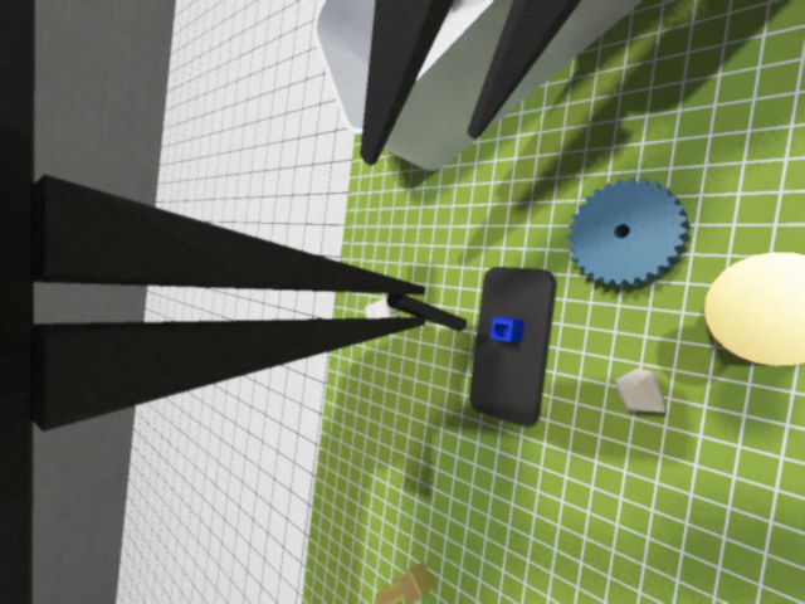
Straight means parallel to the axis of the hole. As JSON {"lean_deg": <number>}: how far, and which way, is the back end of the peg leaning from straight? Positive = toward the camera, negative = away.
{"lean_deg": 2}

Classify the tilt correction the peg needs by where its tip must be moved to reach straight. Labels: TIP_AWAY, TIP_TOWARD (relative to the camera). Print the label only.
TIP_TOWARD

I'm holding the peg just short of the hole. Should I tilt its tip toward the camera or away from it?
Toward the camera.

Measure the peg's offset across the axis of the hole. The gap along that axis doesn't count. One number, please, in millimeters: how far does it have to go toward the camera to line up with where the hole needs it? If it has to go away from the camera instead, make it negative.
+5 mm

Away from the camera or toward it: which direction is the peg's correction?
Toward the camera.

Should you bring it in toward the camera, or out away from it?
In toward the camera

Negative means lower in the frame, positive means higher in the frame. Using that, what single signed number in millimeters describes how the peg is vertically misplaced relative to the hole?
+2 mm

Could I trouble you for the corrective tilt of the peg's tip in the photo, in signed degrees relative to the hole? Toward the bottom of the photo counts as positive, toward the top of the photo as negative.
-10°

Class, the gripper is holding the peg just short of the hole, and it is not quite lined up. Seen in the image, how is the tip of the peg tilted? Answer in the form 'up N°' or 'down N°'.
down 10°

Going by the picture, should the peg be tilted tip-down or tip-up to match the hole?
tip-up
